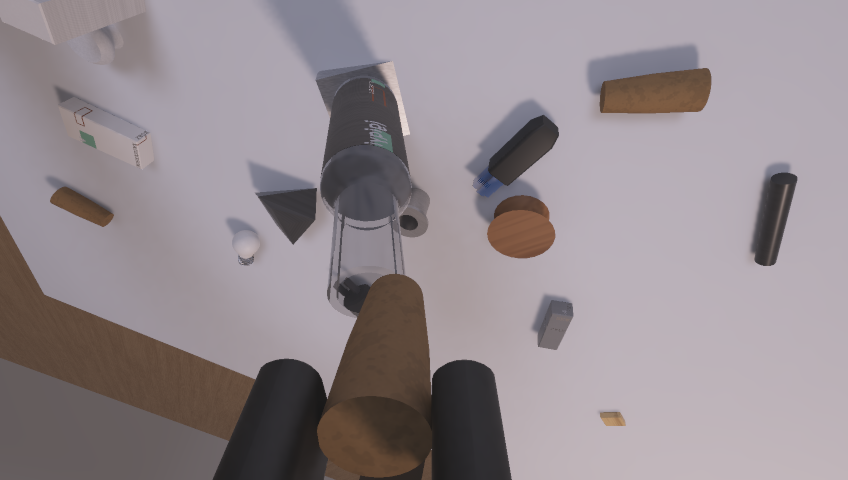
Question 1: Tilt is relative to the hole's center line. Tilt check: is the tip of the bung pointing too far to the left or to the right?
right

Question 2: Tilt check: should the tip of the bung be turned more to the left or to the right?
left

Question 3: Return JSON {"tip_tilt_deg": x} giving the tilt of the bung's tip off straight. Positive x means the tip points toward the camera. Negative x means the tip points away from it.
{"tip_tilt_deg": -17}

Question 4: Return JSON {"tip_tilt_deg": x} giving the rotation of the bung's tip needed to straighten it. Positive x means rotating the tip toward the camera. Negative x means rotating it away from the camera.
{"tip_tilt_deg": 17}

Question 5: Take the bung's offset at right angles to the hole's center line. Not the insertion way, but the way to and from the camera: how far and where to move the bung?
8 mm farther from the camera

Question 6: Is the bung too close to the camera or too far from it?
Too close

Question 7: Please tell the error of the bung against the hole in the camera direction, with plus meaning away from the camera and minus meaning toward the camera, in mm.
-8 mm

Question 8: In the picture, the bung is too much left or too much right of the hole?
Too much right

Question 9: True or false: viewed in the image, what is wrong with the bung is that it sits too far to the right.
True

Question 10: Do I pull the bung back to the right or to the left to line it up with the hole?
left
